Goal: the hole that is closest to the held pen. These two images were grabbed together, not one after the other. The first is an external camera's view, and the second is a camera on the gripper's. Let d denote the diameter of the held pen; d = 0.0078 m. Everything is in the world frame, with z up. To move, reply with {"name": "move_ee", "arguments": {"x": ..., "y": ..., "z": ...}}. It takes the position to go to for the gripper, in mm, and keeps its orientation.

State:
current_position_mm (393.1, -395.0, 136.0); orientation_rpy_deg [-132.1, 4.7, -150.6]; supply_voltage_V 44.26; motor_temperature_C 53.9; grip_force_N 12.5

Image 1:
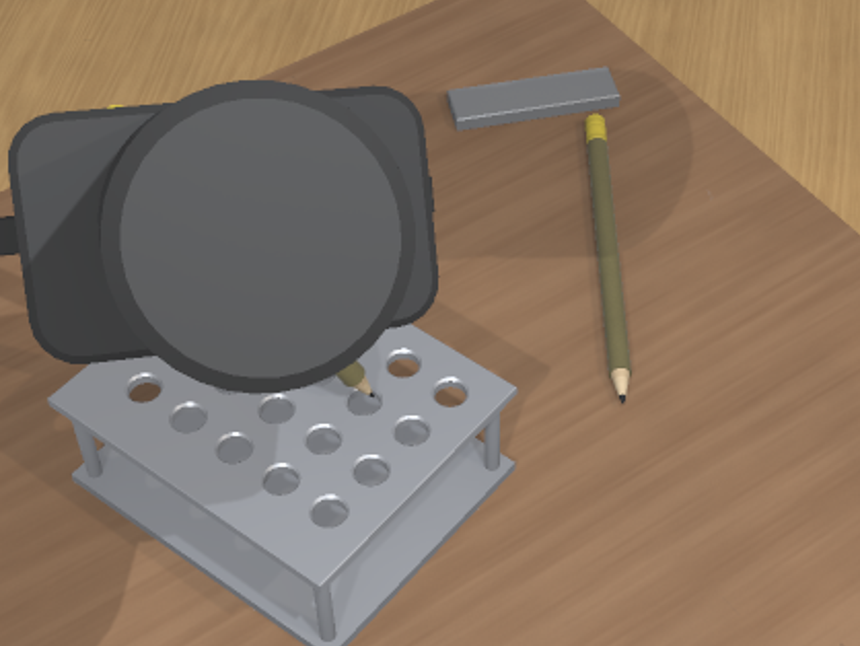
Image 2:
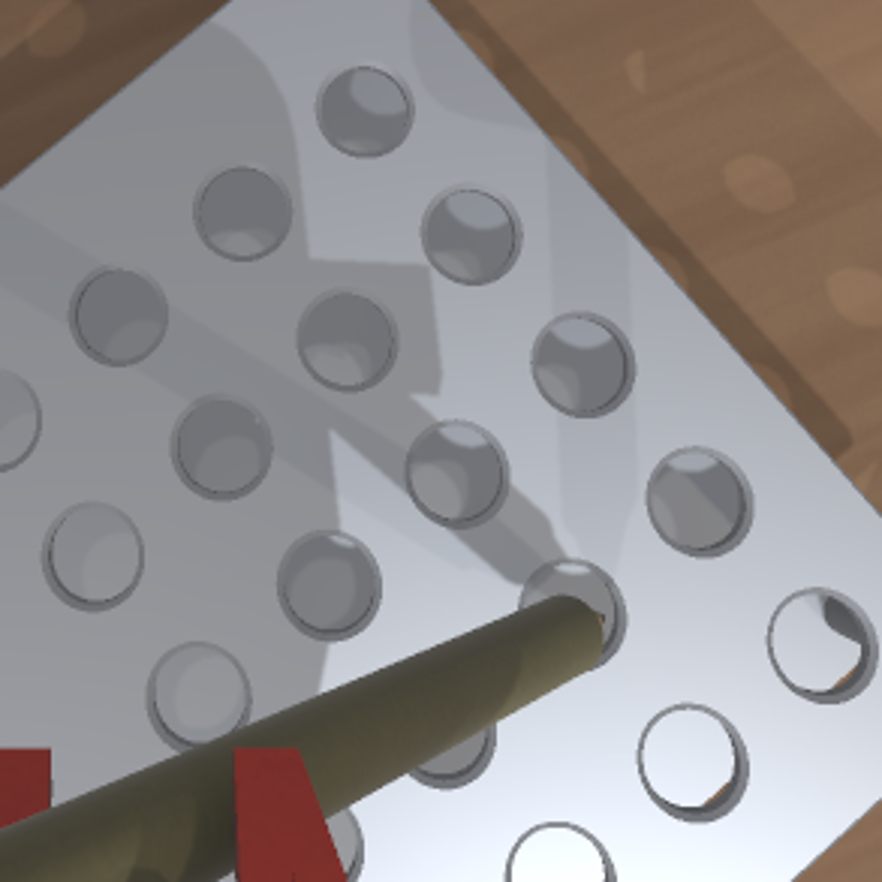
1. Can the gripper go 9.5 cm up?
{"name": "move_ee", "arguments": {"x": 393.1, "y": -395.0, "z": 231.0}}

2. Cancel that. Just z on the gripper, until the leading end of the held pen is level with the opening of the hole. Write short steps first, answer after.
Now at (393.1, -395.0, 136.0)
Move by (0.0, 0.0, -1.3)
x: 393.1 + 0.0 = 393.1
y: -395.0 + 0.0 = -395.0
z: 136.0 - 1.3 = 134.7
Final answer: {"name": "move_ee", "arguments": {"x": 393.1, "y": -395.0, "z": 134.7}}

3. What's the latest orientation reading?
[-132.1, 4.7, -150.6]
